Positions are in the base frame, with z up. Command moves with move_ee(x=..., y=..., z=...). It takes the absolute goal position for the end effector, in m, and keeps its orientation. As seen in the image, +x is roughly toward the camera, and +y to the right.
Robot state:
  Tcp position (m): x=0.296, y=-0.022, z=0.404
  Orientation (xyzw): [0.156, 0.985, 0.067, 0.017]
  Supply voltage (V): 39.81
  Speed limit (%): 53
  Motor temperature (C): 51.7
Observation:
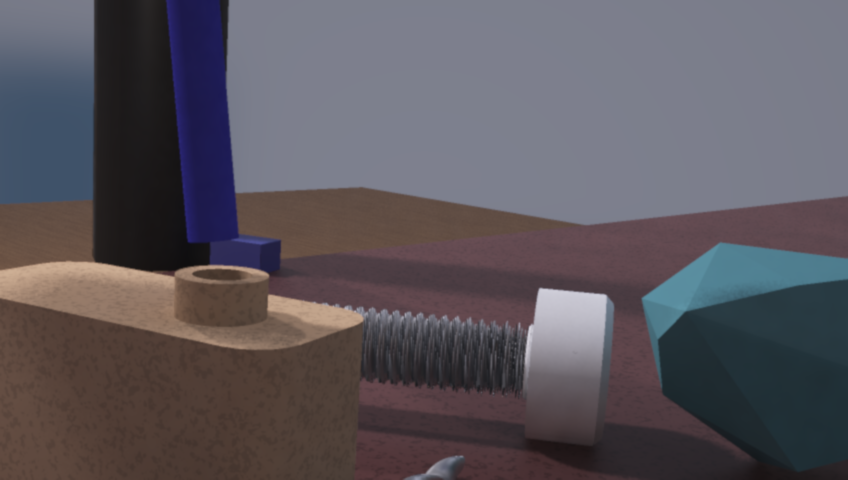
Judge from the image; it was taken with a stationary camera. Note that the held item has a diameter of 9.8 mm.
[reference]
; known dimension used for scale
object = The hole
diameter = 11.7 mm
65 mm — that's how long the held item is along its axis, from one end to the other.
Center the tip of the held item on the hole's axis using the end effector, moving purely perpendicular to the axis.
move_ee(x=0.296, y=-0.020, z=0.404)

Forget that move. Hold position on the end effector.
move_ee(x=0.296, y=-0.022, z=0.404)
